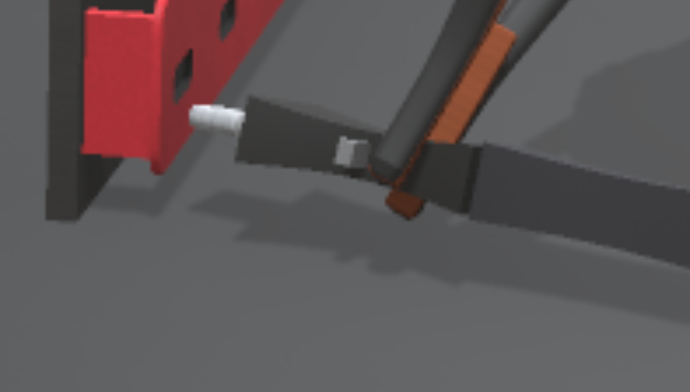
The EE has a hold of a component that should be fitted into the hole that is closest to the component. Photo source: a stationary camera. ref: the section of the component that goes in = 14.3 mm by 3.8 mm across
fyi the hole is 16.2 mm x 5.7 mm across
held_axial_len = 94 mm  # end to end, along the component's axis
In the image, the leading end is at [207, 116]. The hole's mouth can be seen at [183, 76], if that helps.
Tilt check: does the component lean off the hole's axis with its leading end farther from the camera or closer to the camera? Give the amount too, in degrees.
16° farther
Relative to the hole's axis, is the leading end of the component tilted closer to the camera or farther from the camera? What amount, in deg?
16° farther
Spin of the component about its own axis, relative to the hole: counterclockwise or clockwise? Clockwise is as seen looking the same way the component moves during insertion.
clockwise
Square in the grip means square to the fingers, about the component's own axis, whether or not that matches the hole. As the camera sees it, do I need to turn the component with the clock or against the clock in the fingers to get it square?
with
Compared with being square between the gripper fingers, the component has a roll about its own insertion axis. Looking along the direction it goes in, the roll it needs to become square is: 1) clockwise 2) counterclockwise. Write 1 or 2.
1
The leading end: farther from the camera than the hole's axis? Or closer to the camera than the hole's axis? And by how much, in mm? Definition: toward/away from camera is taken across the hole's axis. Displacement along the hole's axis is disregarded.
Unclear from this view: somewhere between 10 mm closer and 3 mm farther. A closer look or another angle would help.
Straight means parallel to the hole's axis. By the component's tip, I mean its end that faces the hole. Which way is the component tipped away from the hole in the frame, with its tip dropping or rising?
rising
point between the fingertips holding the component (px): [391, 196]
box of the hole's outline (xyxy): [173, 51, 192, 101]
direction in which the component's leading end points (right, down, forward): [-0.87, -0.16, 0.47]
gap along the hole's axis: 6 mm
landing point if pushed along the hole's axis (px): [170, 113]
